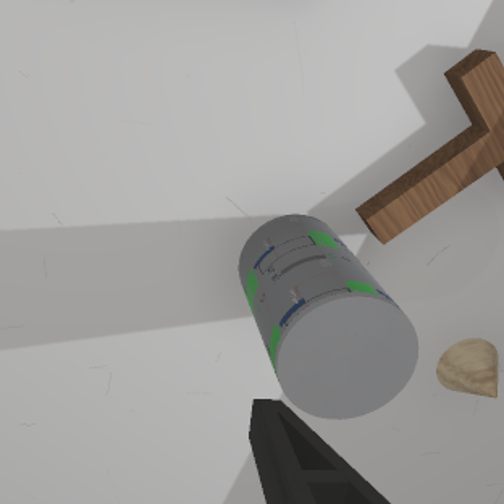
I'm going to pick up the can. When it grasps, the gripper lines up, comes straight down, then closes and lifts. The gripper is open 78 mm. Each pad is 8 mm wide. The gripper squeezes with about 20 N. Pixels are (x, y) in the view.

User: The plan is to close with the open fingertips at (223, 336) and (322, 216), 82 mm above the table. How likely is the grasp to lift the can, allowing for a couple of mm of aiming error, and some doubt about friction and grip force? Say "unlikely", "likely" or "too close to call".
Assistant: unlikely
